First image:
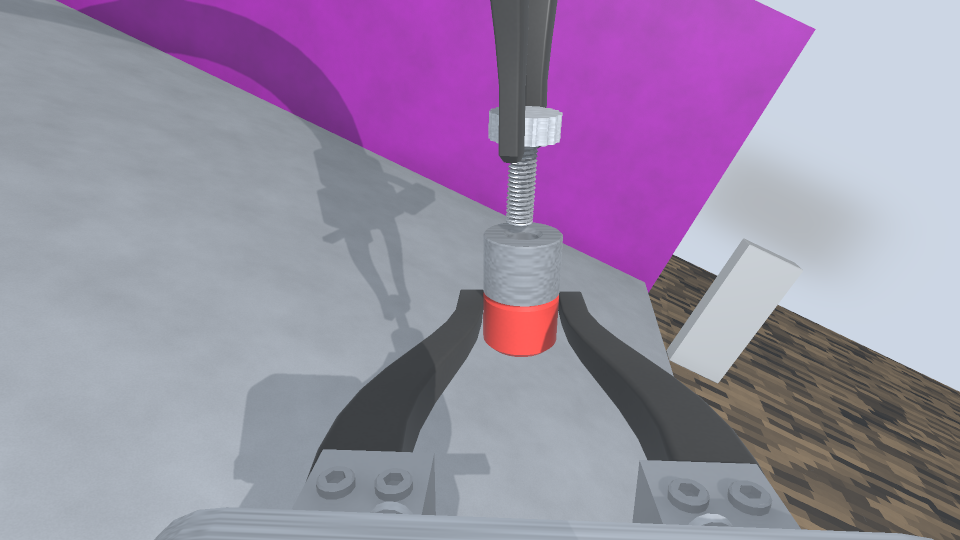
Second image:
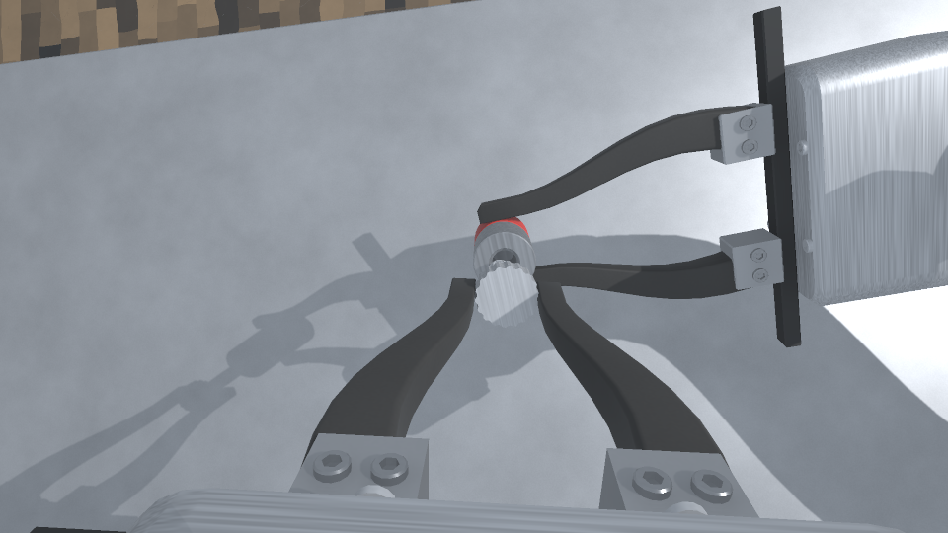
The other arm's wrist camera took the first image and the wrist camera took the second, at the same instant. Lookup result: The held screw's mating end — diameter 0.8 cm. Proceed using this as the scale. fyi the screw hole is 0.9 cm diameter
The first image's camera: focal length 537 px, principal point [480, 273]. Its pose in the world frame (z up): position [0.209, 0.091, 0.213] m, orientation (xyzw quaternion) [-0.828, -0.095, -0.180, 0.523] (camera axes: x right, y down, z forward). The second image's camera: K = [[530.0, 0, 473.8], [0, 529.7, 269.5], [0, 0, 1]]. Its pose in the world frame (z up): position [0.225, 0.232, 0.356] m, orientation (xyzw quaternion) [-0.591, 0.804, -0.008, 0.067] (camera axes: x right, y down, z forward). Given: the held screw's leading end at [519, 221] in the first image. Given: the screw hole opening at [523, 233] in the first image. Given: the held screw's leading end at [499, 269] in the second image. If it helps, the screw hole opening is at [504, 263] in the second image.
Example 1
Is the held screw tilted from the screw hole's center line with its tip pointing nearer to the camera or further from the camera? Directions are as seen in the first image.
further
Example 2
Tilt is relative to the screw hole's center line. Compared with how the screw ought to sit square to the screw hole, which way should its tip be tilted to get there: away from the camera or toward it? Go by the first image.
Toward it
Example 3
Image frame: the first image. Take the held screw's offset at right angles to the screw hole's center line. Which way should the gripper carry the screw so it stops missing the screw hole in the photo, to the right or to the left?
It should carry it to the right.
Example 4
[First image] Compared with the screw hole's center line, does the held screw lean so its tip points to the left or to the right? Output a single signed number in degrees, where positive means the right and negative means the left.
-1
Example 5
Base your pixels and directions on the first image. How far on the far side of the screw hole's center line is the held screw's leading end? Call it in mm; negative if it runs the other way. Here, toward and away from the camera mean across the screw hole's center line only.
2.2
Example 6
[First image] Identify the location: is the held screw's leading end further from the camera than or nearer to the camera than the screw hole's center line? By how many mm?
further, 2.2 mm
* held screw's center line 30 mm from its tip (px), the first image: [525, 114]
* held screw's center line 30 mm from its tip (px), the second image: [506, 296]
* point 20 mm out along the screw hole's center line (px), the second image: [506, 281]
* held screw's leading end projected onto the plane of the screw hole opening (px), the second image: [499, 267]
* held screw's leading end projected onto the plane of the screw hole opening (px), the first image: [519, 230]
